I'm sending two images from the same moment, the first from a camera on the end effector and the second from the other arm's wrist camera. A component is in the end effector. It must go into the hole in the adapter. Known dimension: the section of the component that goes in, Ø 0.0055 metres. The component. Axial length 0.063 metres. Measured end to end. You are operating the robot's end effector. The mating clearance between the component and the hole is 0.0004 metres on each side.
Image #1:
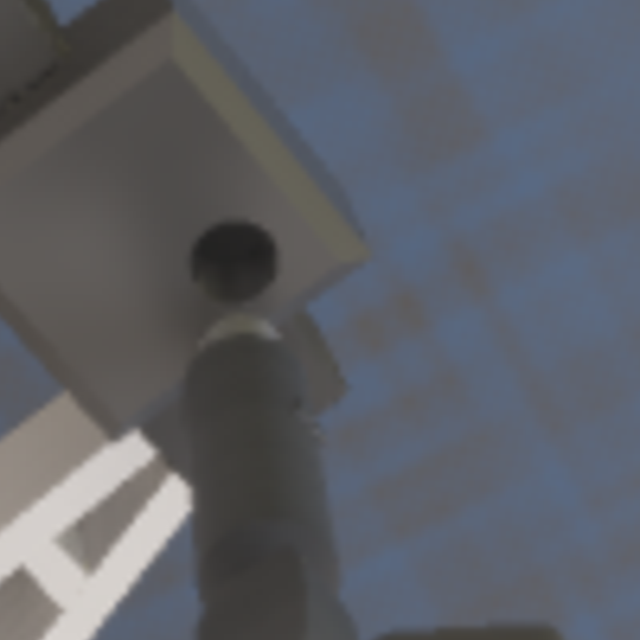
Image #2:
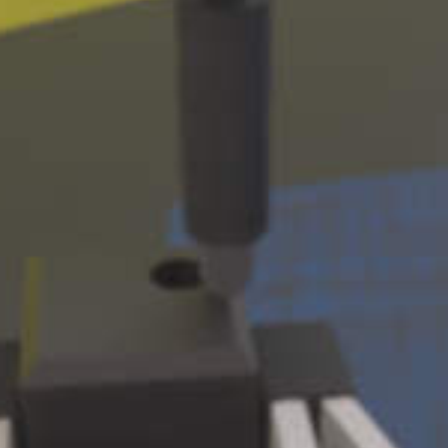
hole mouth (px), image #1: x=234, y=262
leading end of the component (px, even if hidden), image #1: x=238, y=339
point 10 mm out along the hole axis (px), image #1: x=251, y=319
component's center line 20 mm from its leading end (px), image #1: x=256, y=477
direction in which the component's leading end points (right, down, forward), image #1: [-0.06, -0.60, 0.80]
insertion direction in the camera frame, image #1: [-0.12, -0.57, 0.81]
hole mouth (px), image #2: x=178, y=274
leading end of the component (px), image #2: x=227, y=285
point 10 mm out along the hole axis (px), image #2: x=175, y=191
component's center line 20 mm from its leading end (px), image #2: x=224, y=116
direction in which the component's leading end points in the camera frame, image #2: [0.05, 0.72, 0.69]
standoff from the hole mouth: 0 mm
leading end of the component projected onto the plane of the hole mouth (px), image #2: x=227, y=288
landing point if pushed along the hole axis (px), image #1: x=238, y=338

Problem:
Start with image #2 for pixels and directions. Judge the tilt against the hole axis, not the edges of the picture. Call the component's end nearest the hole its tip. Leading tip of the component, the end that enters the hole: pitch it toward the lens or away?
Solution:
Toward the lens

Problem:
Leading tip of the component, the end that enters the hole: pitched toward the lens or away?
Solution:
Away

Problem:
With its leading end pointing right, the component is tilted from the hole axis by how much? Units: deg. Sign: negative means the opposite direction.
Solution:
0

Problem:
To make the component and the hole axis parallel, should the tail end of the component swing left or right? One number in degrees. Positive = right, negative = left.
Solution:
0

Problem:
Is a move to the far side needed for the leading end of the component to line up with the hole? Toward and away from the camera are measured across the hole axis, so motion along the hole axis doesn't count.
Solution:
yes

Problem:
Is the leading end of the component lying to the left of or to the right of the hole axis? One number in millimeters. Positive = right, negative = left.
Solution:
5
